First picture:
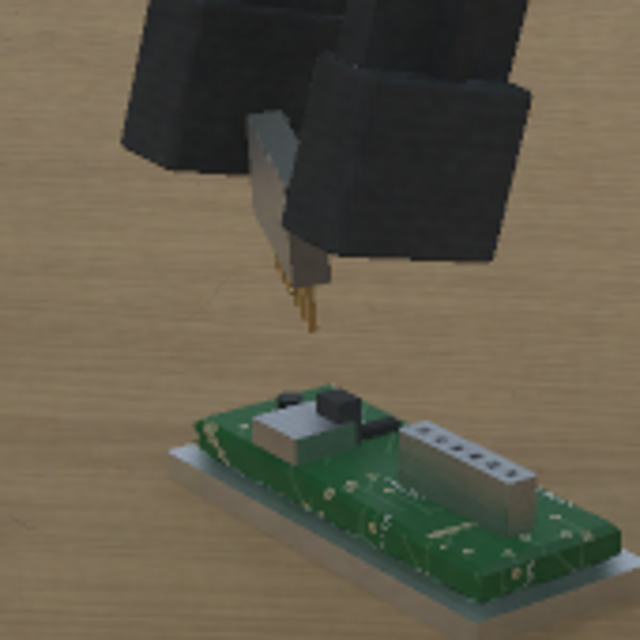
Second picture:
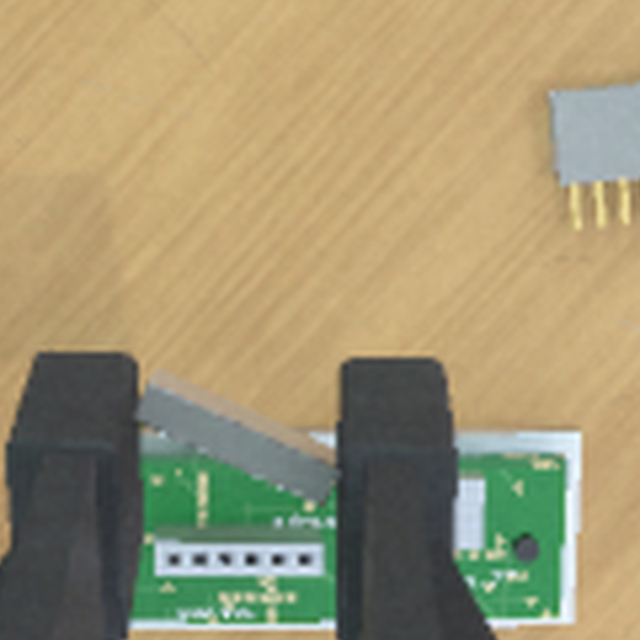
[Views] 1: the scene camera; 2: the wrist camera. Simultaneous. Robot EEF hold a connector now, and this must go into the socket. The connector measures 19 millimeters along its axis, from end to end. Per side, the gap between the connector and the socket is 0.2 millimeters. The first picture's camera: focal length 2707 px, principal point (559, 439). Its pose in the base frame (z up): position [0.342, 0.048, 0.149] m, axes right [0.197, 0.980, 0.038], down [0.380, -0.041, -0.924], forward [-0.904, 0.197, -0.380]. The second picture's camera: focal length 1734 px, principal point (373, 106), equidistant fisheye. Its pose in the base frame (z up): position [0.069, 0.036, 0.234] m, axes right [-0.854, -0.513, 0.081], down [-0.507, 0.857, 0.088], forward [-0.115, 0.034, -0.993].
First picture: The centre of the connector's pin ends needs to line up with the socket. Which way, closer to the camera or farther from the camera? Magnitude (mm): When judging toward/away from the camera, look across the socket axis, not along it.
farther, 16 mm
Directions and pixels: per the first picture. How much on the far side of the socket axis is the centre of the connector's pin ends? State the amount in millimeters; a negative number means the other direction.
-16
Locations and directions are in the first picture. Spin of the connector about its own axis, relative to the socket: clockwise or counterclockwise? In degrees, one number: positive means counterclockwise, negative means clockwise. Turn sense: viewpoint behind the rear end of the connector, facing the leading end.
-24
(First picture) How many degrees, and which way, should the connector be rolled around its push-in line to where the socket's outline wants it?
24° counterclockwise.
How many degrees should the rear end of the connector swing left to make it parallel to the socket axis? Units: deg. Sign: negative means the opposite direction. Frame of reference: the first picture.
-4
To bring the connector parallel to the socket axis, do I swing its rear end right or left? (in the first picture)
right
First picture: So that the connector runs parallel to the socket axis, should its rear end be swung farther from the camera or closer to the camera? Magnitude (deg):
farther, 6 deg
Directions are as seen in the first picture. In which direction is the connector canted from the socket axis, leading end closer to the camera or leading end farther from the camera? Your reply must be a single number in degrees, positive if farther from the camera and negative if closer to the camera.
6
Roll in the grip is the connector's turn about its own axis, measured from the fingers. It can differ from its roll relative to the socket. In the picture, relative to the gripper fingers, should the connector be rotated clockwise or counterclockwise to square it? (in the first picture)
It should be rotated counterclockwise.
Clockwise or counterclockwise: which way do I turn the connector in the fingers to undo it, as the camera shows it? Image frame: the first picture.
counterclockwise
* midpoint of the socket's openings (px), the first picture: (466, 451)
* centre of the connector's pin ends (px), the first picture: (295, 298)
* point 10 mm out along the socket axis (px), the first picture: (468, 377)
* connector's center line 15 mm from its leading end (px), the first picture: (286, 181)
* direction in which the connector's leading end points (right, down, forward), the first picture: [0.03, 0.87, 0.48]
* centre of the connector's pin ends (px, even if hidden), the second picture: (242, 418)
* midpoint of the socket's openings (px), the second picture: (239, 560)
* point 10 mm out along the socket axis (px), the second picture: (239, 586)
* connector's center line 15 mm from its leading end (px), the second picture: (237, 438)
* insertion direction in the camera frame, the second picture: [-0.08, -0.09, 0.99]
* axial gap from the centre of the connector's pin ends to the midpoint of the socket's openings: 26 mm
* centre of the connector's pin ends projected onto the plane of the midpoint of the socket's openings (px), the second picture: (241, 365)
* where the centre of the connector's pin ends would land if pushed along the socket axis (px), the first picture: (295, 501)
